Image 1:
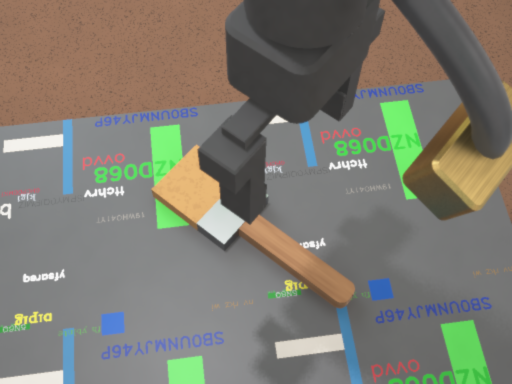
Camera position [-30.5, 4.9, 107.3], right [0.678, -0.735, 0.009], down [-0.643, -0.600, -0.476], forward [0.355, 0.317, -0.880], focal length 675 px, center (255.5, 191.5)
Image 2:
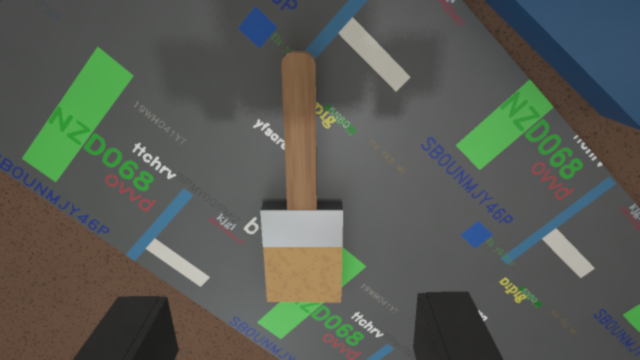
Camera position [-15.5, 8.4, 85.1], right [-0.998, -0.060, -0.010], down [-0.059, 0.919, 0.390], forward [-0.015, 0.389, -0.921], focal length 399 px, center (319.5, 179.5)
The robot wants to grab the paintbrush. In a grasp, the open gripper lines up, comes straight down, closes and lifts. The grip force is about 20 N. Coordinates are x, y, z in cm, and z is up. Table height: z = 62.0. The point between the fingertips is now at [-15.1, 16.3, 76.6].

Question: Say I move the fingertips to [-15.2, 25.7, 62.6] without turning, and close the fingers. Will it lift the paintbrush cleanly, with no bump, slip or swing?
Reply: Yes.
